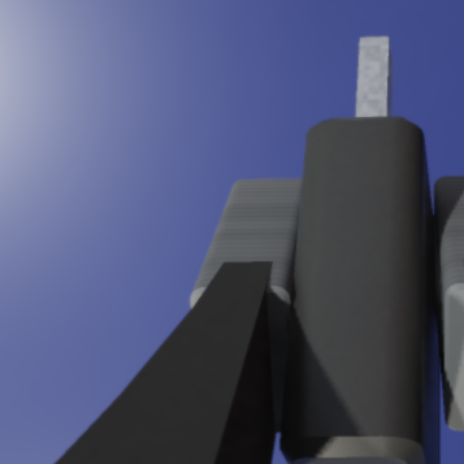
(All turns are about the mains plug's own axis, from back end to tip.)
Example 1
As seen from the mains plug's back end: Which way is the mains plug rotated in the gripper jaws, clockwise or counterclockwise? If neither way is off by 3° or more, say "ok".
Counterclockwise

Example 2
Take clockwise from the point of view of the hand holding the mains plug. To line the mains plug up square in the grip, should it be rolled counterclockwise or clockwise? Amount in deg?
Clockwise, 4°
